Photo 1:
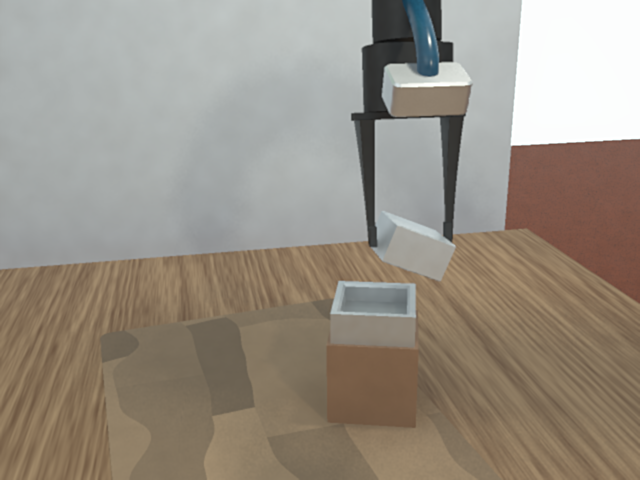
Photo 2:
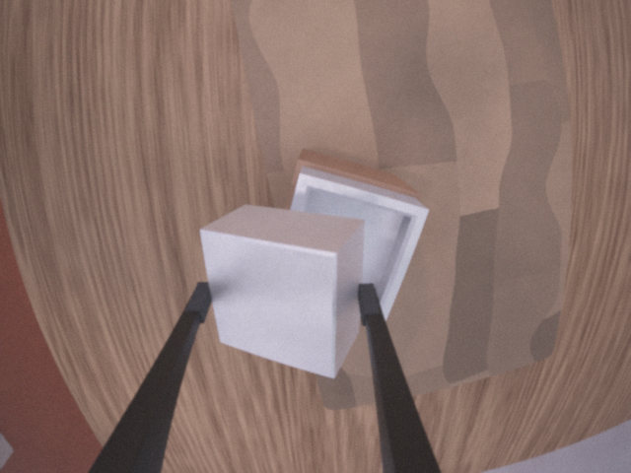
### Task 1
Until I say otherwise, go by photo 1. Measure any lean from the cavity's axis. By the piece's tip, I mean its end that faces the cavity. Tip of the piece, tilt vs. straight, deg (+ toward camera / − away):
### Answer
10°

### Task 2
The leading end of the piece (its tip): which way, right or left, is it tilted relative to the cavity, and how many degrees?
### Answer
Left, 22°

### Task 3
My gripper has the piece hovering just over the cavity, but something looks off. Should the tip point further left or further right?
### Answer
Further right.

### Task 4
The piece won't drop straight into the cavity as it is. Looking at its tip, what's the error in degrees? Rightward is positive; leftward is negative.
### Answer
-22°

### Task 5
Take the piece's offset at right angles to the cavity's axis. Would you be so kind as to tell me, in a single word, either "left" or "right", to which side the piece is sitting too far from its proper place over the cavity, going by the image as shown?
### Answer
right

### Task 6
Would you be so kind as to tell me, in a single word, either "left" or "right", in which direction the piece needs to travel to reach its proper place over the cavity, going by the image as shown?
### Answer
left

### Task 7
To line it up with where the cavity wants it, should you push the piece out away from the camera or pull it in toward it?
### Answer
Push out
